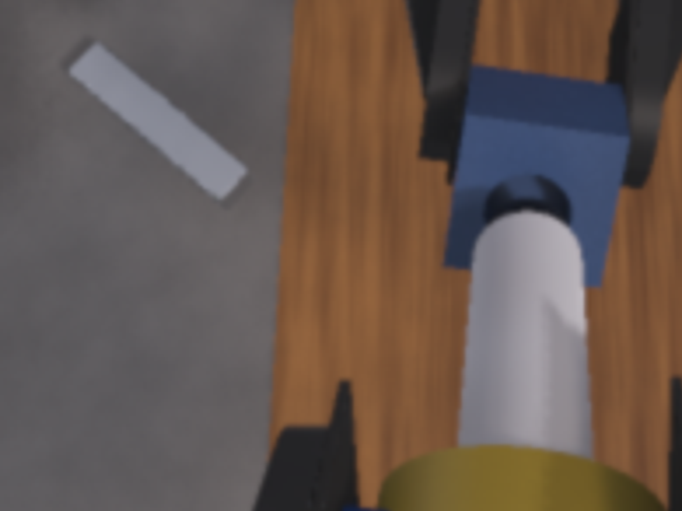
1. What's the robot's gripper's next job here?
It's lined up and straight, so slide it straight in.

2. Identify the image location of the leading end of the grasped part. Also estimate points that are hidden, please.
[527, 231]

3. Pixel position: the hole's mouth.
[527, 213]

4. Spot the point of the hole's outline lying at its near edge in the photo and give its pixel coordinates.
[528, 174]

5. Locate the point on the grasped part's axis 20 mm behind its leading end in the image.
[526, 324]

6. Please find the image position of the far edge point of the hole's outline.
[527, 252]

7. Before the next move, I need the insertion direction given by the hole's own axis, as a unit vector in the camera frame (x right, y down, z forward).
[0.00, -0.33, 0.94]

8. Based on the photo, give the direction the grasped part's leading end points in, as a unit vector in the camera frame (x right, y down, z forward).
[0.00, -0.33, 0.94]

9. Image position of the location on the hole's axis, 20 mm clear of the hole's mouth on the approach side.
[526, 302]

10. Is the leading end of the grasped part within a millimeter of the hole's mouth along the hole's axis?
No
